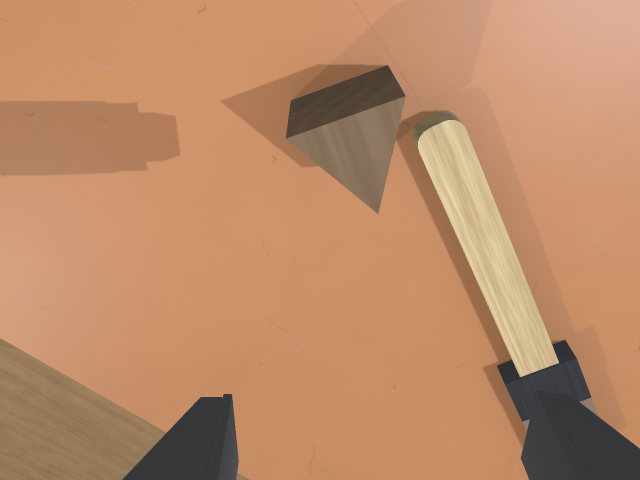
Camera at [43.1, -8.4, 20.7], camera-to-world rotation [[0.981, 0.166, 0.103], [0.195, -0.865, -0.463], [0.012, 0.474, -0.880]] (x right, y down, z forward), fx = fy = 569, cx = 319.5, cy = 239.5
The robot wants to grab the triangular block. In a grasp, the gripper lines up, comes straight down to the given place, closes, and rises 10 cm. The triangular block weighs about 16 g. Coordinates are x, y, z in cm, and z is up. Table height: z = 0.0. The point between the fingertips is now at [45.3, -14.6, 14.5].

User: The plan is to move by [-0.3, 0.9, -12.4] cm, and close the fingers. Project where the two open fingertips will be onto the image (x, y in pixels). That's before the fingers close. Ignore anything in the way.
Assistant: [274, 124] and [406, 123]

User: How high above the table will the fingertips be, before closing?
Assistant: 2.1 cm

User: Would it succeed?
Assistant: Yes

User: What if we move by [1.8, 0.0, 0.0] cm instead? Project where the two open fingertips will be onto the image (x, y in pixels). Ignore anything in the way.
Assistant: [353, 443] and [638, 440]
